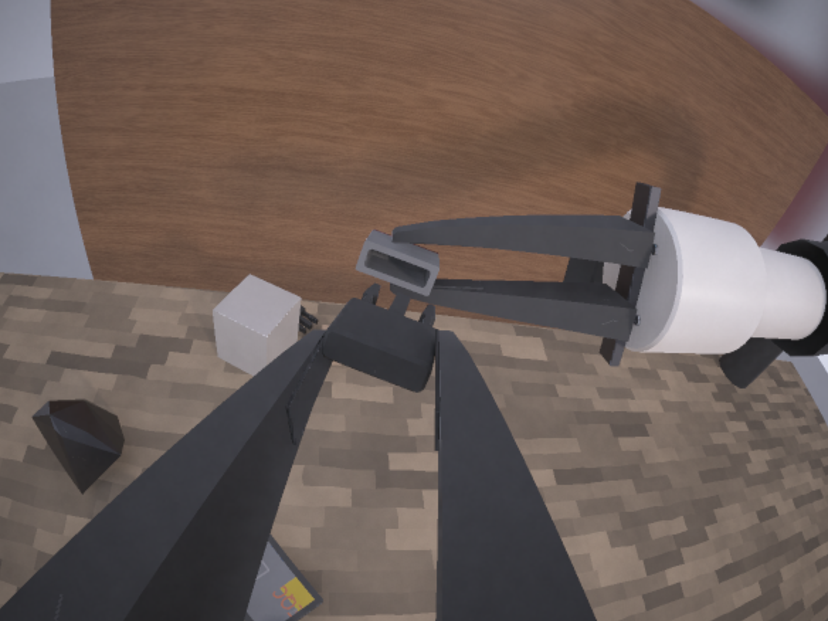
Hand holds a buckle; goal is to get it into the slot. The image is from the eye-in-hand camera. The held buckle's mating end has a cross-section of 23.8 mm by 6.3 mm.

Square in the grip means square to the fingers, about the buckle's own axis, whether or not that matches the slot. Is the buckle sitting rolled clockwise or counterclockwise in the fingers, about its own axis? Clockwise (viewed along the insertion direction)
clockwise
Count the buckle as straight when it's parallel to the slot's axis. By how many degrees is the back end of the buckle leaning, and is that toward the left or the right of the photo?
5°, toward the left.
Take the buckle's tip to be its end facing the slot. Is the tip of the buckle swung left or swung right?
It's swung right.
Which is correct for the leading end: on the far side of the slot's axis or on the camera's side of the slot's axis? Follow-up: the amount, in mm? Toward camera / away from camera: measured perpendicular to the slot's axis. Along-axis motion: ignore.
far side, 4.1 mm
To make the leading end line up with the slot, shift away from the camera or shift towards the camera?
towards
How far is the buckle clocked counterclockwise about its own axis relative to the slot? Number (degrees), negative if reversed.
1
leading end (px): (401,302)
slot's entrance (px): (397,268)
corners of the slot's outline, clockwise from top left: (369,247), (431,271), (424,288), (362,265)
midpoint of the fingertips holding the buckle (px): (383,344)
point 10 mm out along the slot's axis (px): (395,276)
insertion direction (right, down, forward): [0.07, -0.41, 0.91]
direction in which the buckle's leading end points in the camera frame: [0.16, -0.41, 0.90]
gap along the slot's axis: 23.7 mm
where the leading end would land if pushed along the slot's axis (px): (405,281)
